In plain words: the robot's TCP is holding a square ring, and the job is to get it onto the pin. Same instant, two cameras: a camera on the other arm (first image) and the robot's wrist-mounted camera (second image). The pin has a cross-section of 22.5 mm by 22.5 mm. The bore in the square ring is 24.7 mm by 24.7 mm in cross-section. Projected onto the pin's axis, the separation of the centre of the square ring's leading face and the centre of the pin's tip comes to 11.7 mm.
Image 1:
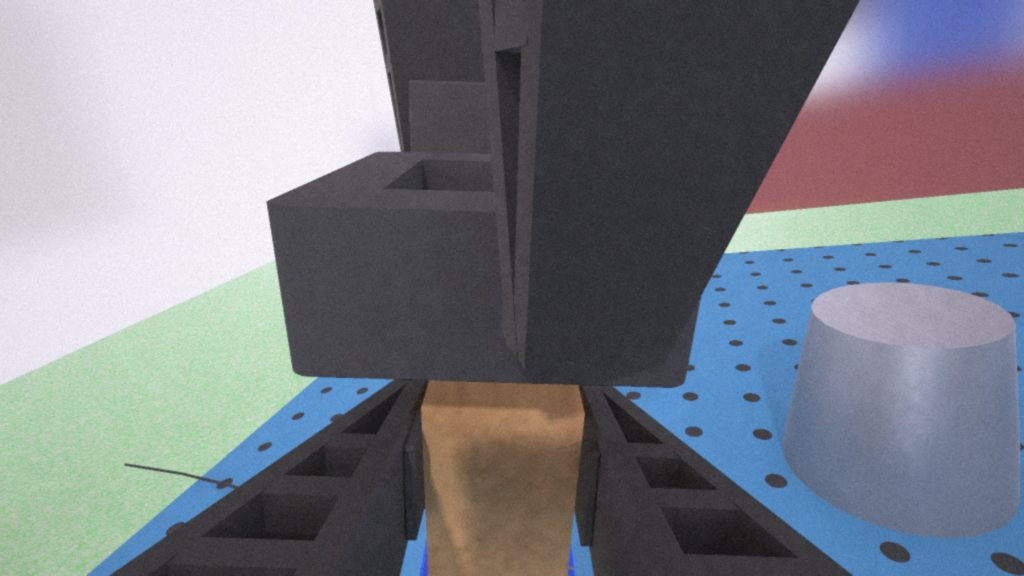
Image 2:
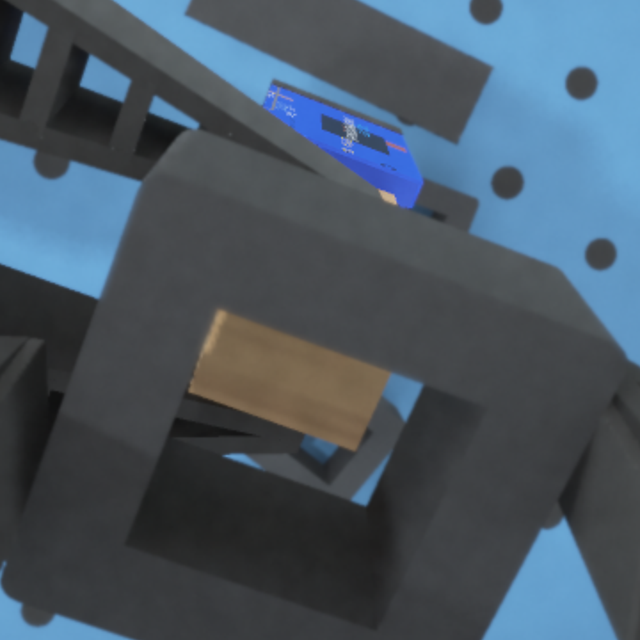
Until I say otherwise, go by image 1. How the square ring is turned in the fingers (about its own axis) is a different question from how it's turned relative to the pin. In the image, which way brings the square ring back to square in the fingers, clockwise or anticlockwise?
anticlockwise
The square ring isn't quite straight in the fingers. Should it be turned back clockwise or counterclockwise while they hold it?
It should be turned back counterclockwise, 20 degrees.
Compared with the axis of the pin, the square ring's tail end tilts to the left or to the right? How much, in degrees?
0 deg
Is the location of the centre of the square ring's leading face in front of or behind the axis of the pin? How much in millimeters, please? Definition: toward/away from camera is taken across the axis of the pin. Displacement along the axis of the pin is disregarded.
in front, 1 mm
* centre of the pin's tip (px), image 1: [504, 367]
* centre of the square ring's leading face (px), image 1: [494, 301]
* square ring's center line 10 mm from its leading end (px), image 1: [495, 237]
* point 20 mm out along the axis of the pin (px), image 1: [508, 247]
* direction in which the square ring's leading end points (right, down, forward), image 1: [-0.02, 0.93, 0.37]
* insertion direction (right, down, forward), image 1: [-0.03, 0.93, 0.37]
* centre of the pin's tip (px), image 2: [305, 345]
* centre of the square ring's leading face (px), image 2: [304, 377]
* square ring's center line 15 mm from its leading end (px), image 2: [302, 453]
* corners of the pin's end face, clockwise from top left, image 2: [251, 232], [426, 297], [355, 451], [188, 391]
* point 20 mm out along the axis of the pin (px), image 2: [302, 433]
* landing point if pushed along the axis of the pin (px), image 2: [306, 332]
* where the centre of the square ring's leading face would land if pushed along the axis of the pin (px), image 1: [493, 369]
